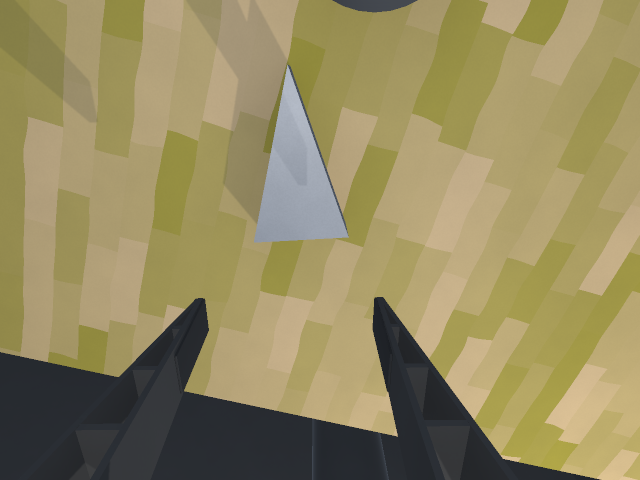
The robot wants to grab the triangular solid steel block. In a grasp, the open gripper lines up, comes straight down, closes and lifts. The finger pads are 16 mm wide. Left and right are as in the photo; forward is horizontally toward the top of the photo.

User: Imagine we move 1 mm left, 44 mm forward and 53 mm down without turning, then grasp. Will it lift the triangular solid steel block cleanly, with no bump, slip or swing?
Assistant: Yes.

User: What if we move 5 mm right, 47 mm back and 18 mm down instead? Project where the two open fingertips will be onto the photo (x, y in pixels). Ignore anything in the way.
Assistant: [235, 374] and [372, 372]

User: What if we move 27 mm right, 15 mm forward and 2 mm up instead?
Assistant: [271, 284] and [443, 283]

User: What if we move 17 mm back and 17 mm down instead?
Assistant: [219, 325] and [366, 324]

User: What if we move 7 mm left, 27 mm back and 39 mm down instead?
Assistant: [217, 318] and [348, 317]

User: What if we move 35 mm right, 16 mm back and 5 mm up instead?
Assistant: [291, 353] and [455, 351]

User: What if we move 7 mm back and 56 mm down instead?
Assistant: [233, 268] and [358, 268]

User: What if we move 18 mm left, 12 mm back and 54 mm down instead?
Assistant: [200, 279] and [325, 278]
